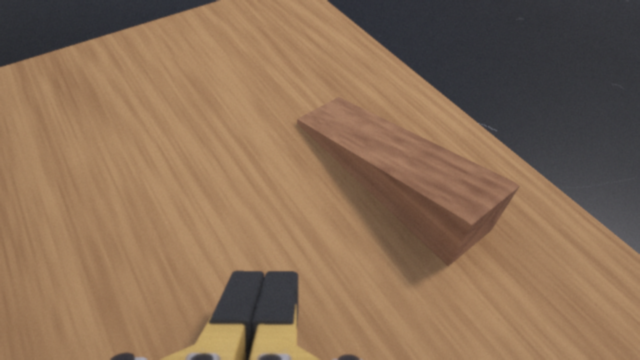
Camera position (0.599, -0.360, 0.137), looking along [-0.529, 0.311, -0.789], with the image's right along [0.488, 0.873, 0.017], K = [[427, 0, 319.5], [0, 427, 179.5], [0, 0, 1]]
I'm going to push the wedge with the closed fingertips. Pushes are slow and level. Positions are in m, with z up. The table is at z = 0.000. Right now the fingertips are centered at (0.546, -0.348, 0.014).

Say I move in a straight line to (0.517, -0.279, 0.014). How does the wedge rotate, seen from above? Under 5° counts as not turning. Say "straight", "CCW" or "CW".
CW

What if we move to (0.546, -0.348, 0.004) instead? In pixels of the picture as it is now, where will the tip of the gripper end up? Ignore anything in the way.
(267, 305)

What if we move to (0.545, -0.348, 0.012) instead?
(263, 292)

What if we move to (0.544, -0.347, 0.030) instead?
(257, 262)
